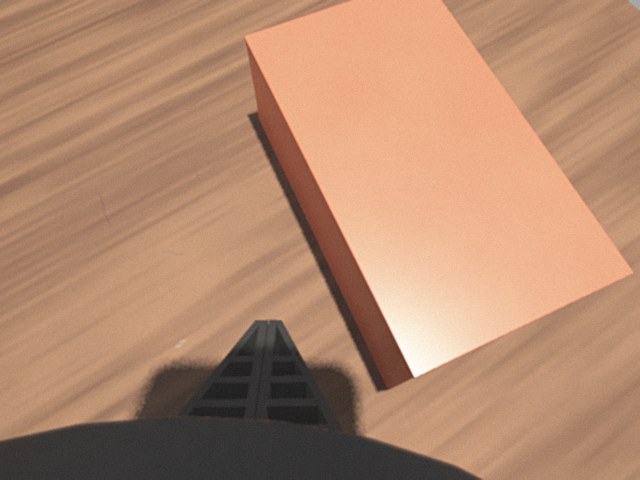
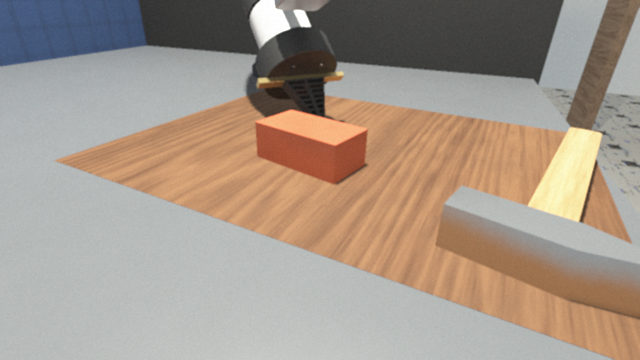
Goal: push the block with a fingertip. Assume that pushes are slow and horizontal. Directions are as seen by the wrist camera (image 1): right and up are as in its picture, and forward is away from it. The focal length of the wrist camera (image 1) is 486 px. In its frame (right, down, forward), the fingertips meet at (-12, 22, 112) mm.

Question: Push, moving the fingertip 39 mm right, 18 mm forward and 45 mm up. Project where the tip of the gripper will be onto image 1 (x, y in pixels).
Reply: (423, 150)

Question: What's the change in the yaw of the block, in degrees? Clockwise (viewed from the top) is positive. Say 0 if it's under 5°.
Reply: 0
